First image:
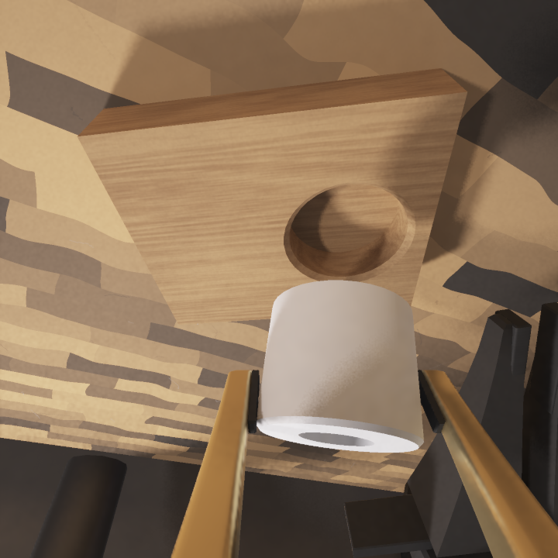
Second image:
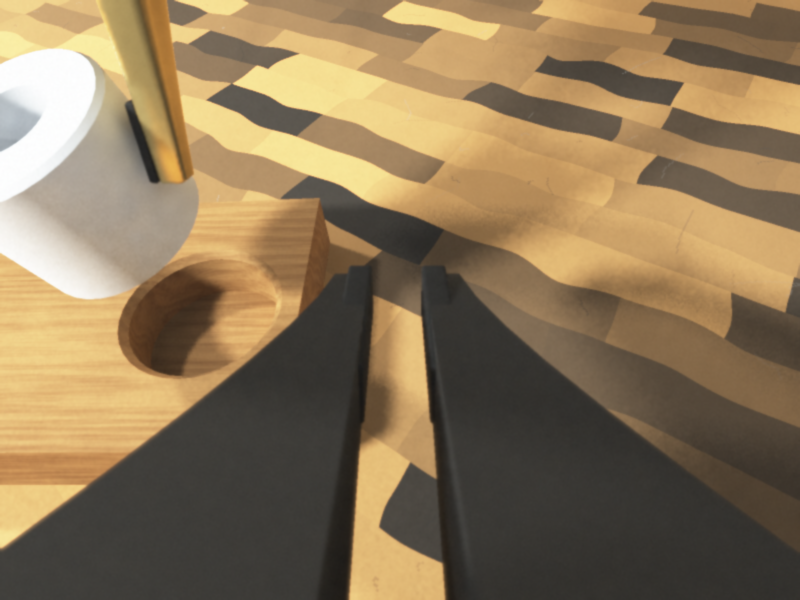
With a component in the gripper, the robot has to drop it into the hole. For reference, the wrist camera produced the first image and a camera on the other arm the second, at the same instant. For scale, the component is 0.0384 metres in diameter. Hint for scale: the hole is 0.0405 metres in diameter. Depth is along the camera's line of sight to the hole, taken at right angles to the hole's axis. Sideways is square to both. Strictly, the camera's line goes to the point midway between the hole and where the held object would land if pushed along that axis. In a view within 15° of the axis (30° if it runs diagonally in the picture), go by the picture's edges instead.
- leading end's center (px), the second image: [121, 224]
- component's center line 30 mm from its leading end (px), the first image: [336, 430]
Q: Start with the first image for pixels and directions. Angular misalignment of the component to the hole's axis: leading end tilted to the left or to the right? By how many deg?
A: right, 10 degrees
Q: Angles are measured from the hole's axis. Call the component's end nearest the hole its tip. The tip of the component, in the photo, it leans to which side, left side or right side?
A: right
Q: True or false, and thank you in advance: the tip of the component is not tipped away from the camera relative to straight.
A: True
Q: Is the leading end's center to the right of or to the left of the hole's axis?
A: left
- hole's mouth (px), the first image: [348, 239]
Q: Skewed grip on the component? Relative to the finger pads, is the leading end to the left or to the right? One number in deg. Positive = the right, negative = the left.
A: 7
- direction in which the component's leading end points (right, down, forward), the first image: [0.12, -0.84, 0.52]
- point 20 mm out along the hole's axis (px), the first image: [357, 282]
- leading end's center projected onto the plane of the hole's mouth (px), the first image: [328, 243]
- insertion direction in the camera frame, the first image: [0.00, -0.72, 0.69]
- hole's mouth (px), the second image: [200, 308]
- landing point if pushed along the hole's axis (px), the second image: [176, 310]
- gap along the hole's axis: 31.9 mm
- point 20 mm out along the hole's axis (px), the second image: [171, 257]
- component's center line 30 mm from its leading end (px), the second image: [12, 128]
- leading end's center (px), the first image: [340, 316]
